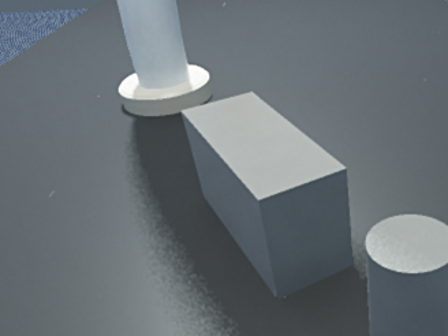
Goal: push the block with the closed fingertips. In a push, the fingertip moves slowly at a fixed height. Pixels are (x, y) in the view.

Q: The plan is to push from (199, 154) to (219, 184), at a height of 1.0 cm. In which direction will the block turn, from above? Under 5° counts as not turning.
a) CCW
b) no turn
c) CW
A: b
